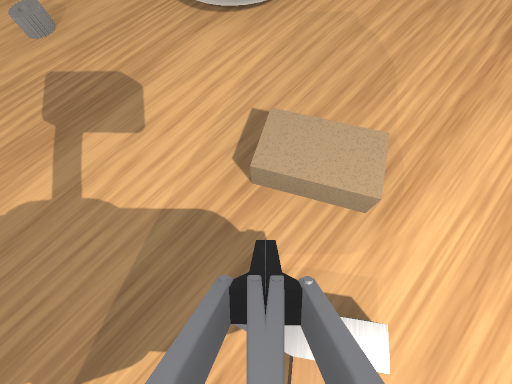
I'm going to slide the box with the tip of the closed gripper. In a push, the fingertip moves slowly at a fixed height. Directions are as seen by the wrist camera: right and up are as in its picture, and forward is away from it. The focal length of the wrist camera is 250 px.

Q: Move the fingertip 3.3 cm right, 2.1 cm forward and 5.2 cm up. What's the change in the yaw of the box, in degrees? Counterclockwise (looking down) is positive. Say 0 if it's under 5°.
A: 0

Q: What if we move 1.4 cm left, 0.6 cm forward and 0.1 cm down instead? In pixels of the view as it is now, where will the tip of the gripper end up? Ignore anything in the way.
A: [244, 252]
